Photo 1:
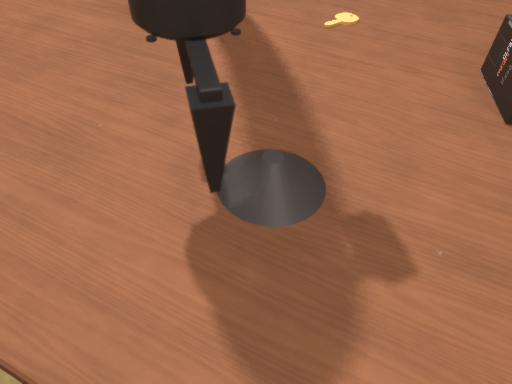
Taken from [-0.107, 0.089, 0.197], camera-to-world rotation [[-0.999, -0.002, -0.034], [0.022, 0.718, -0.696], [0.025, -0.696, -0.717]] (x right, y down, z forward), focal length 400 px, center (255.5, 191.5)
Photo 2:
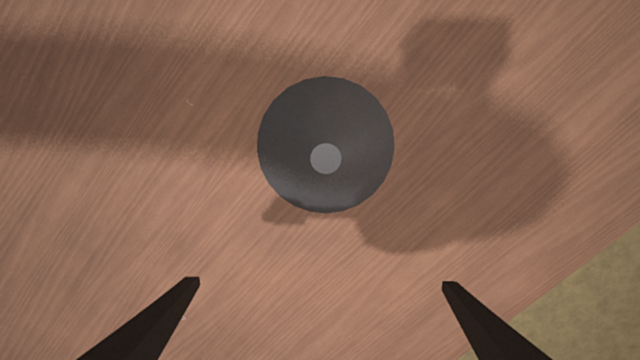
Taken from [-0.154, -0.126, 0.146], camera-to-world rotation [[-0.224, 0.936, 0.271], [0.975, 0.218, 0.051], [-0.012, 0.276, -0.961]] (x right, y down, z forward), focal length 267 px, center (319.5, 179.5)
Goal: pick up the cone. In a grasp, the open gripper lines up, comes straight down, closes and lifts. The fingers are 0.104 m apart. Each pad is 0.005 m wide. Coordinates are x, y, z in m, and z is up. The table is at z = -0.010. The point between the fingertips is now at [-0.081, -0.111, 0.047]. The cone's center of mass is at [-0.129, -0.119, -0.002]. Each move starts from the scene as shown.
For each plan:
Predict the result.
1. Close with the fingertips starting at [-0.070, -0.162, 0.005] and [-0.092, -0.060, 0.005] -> The fingers miss it, and close on air.
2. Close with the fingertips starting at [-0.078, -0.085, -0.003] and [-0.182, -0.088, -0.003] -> A finger catches its edge, and pushes it aside.
